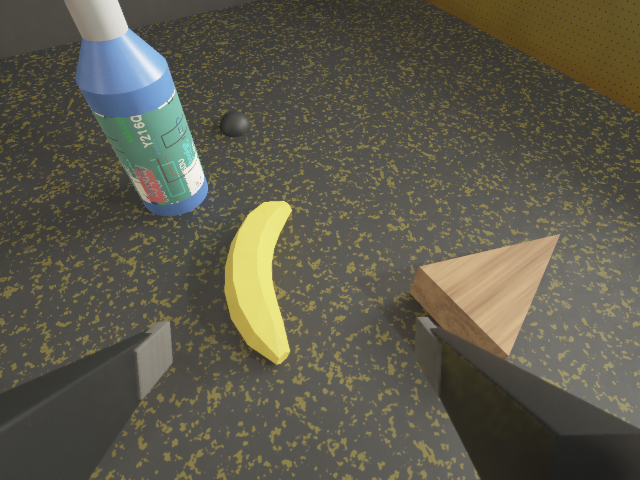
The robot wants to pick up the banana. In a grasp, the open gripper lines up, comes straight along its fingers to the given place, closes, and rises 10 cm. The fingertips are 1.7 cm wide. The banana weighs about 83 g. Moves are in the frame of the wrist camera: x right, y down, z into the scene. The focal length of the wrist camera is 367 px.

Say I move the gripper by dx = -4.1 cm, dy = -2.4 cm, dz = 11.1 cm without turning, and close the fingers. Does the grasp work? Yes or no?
Yes

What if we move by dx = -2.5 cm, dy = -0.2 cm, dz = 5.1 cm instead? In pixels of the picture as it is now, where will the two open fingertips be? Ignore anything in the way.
[164, 314] and [350, 311]

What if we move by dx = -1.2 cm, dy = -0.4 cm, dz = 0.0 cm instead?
[144, 332] and [387, 328]
